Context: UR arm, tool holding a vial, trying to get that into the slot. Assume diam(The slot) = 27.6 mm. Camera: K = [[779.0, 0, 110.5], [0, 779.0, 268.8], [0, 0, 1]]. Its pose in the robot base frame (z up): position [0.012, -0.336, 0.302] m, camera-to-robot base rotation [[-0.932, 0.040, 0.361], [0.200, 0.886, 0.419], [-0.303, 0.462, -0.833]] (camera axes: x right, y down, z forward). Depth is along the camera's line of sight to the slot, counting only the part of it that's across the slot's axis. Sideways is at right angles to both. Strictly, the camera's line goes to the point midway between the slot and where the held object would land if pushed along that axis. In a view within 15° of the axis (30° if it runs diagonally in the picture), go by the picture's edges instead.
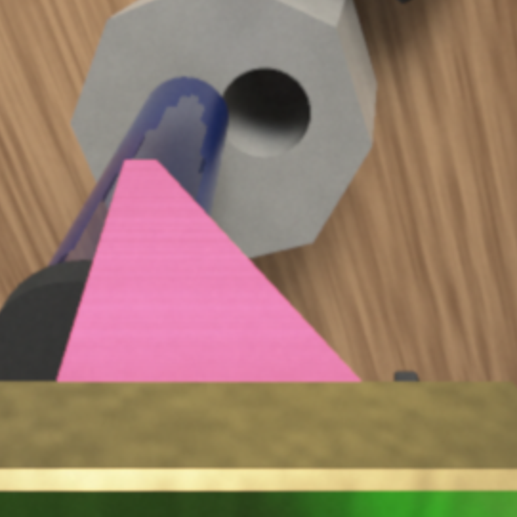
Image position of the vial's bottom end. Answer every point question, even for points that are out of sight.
[185, 119]
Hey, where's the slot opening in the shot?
[264, 113]
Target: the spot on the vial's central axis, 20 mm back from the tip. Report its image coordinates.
[177, 139]
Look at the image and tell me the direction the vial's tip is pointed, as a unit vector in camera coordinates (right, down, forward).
[0.19, -0.44, 0.88]
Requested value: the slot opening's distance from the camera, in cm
24.3 cm
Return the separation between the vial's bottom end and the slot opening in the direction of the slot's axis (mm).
14 mm
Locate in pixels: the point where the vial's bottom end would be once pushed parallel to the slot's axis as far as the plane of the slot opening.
[195, 105]
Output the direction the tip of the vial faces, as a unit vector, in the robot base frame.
[0.13, 0.02, -0.99]
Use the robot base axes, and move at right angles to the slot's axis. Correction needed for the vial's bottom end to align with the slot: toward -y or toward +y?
+y
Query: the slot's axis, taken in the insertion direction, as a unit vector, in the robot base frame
[0.00, 0.00, -1.00]
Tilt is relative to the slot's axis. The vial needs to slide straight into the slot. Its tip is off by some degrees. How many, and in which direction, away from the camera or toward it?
5 degrees, away from the camera.
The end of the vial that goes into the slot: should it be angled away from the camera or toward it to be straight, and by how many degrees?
Toward the camera, 5°
